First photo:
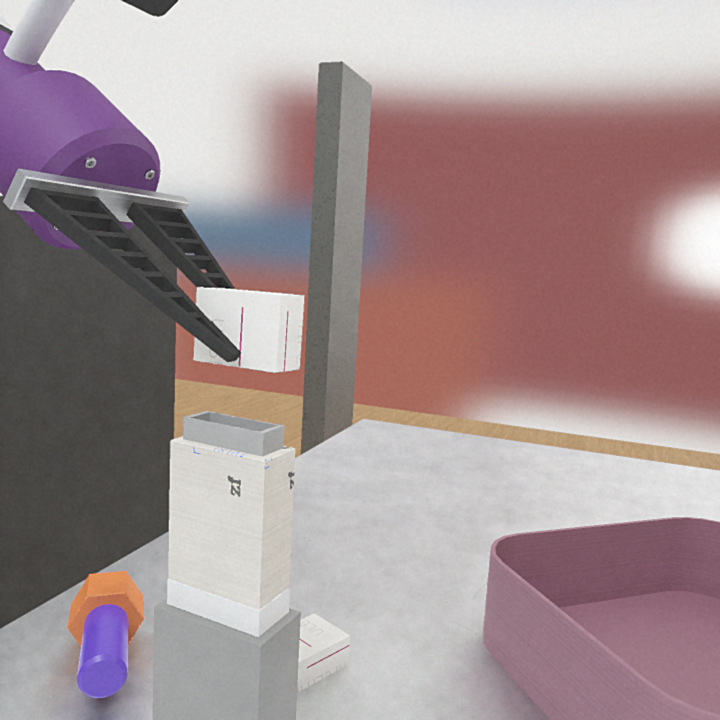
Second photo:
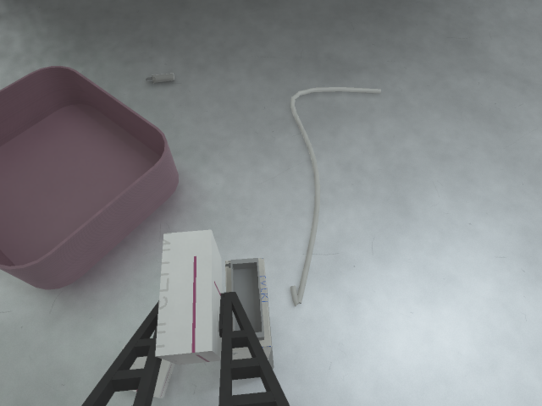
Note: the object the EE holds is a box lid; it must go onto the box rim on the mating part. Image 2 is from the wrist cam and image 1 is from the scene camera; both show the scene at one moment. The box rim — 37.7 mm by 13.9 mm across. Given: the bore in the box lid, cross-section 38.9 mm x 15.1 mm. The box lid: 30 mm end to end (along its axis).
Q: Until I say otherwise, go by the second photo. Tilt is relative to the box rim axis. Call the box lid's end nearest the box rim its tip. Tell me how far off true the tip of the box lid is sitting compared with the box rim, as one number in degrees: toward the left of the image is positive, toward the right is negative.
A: -2°

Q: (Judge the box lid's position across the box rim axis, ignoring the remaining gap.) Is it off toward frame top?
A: No

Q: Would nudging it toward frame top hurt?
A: No

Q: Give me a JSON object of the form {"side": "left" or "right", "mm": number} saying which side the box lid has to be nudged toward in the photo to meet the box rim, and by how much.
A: {"side": "right", "mm": 17.7}

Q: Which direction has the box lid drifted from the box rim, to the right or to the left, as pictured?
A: It has drifted to the left.

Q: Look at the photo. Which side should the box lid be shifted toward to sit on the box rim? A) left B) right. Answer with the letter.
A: B
